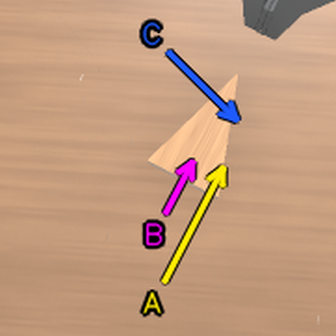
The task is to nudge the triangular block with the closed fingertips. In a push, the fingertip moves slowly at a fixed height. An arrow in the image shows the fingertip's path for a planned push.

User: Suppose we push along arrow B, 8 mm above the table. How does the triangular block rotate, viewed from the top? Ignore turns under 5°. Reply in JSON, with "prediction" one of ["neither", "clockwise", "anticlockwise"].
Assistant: {"prediction": "neither"}

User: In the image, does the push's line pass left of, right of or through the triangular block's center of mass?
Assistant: Through it

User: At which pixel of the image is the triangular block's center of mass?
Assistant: (201, 144)

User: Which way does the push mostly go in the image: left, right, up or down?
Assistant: up

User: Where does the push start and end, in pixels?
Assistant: From (166, 212) to (192, 162)
